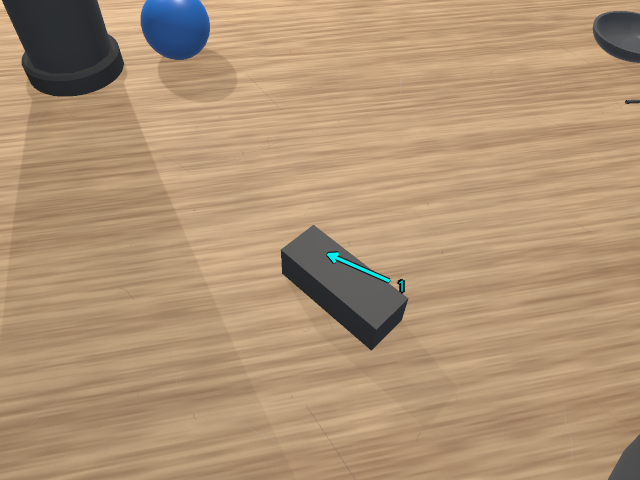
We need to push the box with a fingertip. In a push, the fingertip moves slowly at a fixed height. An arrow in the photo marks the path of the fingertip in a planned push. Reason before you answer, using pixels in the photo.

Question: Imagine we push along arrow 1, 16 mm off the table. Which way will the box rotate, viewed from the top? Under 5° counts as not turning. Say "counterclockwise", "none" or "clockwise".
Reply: Center of mass: [341, 285]
Path: [388, 280] to [328, 254]
Looking along the push, its line passes 17 mm right of the center of mass.
Pushing on the right turns it counterclockwise.
Answer: counterclockwise
